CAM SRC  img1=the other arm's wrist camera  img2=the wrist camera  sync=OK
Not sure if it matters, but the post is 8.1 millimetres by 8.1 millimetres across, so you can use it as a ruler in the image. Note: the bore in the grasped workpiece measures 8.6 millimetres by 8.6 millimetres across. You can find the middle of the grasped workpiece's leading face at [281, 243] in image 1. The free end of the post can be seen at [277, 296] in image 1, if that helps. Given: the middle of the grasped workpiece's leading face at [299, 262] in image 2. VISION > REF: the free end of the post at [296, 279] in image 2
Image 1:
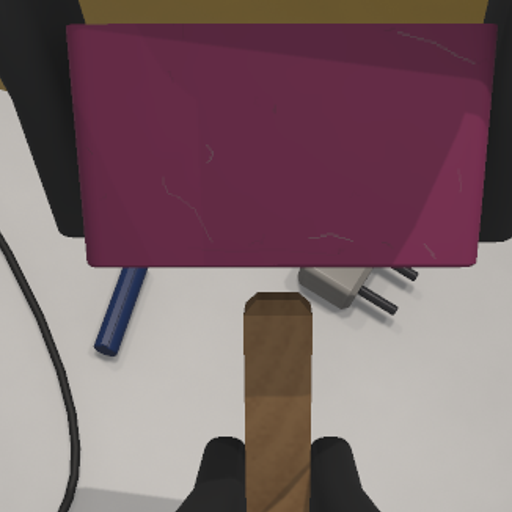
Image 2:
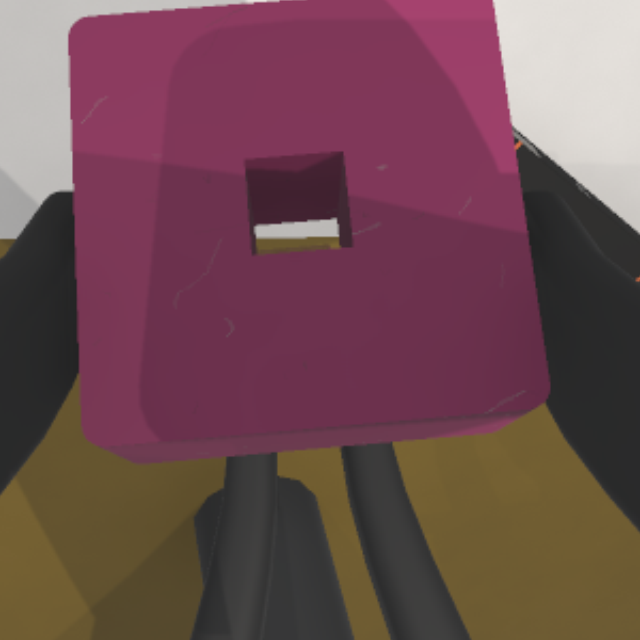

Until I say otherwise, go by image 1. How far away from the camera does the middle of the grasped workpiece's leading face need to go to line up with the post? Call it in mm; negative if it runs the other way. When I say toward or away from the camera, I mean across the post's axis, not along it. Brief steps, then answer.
Image 1: leading end at [281, 243], post at [277, 296]
Image 2: leading end at [299, 262], post at [296, 279]
Let g be the gap along the axis, d the offset away from image 1's camera, and s the offset to the right in image 1
s ≈ 0.4 mm
In image 1 it looks 6.1 mm out along the axis: 0.98 g + 0.18 d = 6.1
In image 2 it looks 1.8 mm out along the axis: 0.23 g + 0.97 d + 0.06 s = 1.8
Solving: g = 6.2 mm, d = 0.4 mm
Answer: -0.4
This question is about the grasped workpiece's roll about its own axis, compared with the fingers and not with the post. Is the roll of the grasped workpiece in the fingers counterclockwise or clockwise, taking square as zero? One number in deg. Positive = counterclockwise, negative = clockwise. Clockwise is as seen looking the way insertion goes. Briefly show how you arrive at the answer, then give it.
Across its leading end, its midline runs from [119, 243] to [443, 242]
Square in the fingers, that would run from [122, 241] to [445, 244]
So it's rolled about 5° counterclockwise
Answer: 5
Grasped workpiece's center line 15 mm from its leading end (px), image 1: [281, 103]
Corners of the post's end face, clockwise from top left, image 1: [257, 292], [298, 292], [299, 300], [256, 300]
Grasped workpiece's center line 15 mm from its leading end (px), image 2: [298, 221]
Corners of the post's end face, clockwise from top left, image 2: [271, 259], [317, 255], [321, 300], [275, 304]
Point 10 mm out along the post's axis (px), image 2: [296, 256]
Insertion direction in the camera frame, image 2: [0.00, 0.27, 0.96]
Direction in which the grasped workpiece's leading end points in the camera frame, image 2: [0.01, 0.27, 0.96]
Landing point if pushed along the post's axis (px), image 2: [299, 275]
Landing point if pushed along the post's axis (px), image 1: [281, 295]
